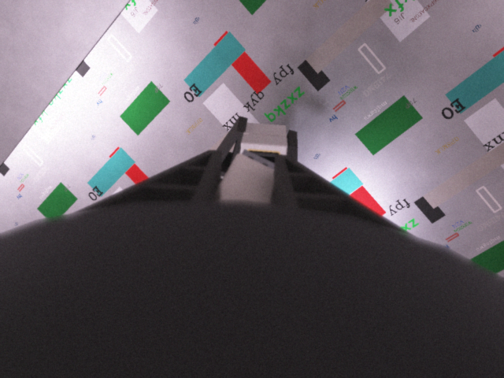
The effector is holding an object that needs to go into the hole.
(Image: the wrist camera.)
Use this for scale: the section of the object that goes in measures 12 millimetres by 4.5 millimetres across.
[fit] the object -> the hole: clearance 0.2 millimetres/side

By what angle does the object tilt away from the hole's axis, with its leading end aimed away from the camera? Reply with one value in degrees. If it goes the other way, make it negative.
0
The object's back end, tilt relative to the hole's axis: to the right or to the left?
Left
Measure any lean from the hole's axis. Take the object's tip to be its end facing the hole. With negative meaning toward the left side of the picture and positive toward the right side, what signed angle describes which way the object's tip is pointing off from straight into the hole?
+5°
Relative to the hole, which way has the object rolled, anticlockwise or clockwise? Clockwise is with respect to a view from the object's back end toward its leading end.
Clockwise
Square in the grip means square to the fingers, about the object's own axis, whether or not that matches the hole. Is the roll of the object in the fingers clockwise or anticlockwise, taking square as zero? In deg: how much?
21° clockwise
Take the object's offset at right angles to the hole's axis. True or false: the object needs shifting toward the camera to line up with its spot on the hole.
False
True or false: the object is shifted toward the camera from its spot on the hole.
True
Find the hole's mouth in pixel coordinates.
[263, 157]
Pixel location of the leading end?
[257, 161]
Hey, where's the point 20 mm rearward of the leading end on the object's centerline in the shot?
[249, 181]
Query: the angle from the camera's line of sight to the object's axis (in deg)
19
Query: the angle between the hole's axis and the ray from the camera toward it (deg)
18
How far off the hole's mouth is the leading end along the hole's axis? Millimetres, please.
22 mm
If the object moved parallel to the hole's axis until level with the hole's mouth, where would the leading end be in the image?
[259, 143]
